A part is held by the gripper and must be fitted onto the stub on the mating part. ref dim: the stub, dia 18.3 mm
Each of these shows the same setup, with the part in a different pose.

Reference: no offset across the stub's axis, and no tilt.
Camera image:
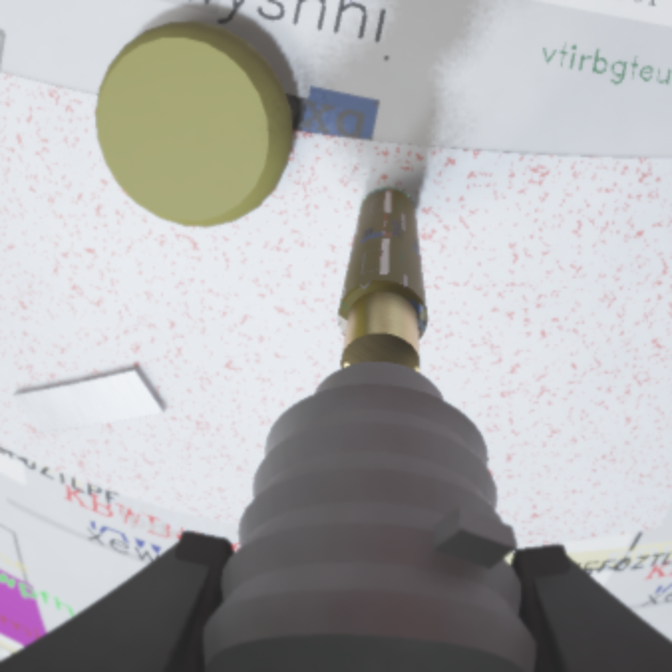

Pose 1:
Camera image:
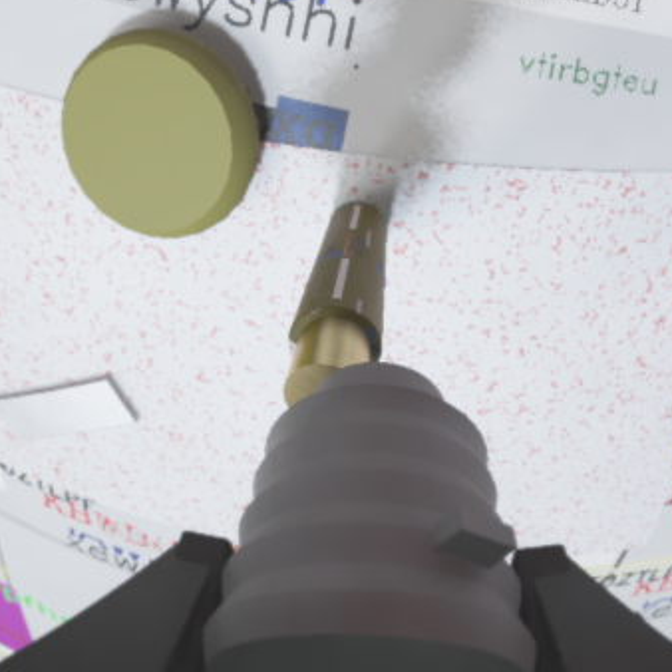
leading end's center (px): (378,413)
